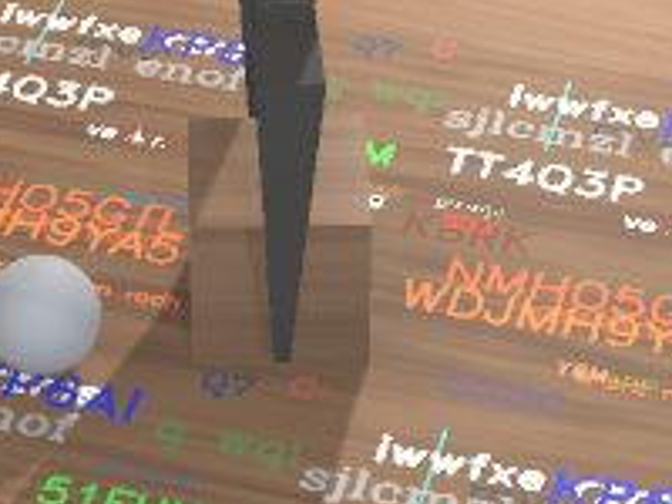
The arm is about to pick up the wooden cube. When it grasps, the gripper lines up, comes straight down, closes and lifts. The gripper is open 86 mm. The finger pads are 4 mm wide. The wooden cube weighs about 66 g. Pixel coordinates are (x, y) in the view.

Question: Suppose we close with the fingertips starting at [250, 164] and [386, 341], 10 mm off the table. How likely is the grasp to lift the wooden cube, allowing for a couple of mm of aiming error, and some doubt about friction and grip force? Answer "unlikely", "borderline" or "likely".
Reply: borderline
